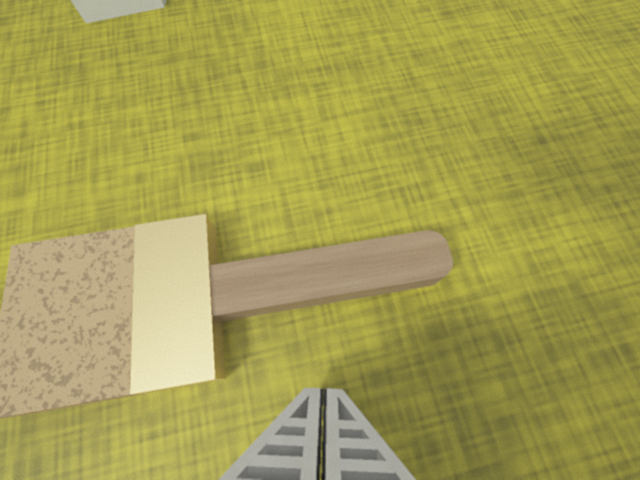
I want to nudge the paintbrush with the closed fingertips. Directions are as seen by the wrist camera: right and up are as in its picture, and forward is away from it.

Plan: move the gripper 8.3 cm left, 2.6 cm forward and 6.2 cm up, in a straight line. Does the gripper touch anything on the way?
Yes.
